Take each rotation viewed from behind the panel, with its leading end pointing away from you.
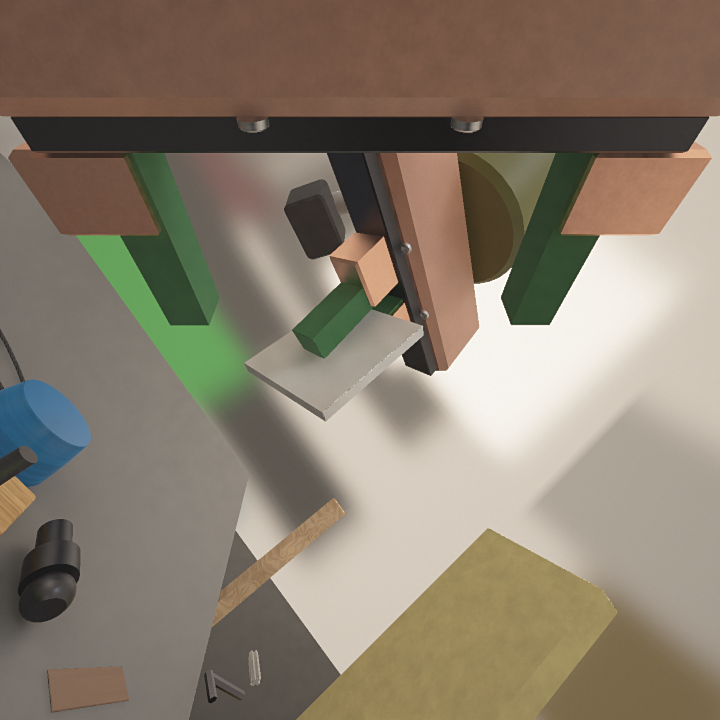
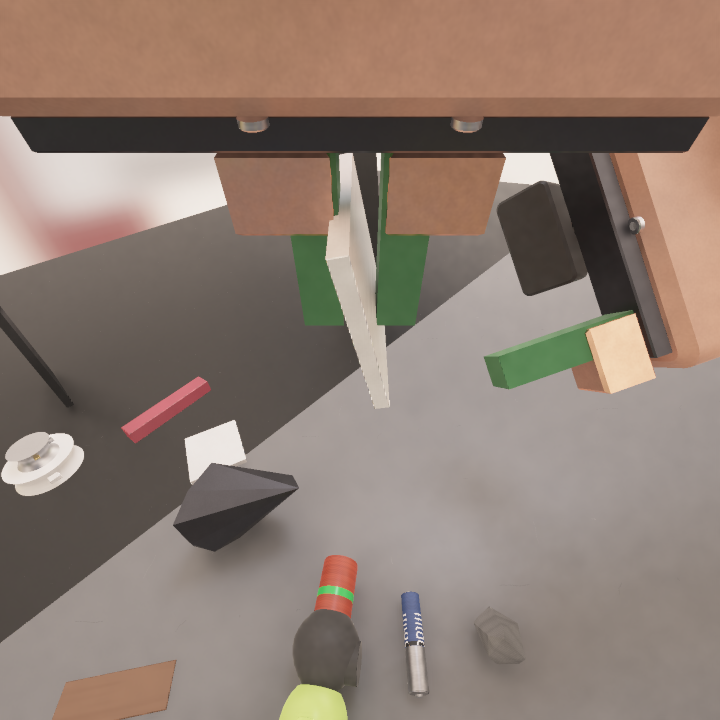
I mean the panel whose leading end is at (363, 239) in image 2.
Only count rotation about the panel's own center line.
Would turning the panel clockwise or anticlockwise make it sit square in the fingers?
Clockwise

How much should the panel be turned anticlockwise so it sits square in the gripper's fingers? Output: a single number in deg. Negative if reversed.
-11.7
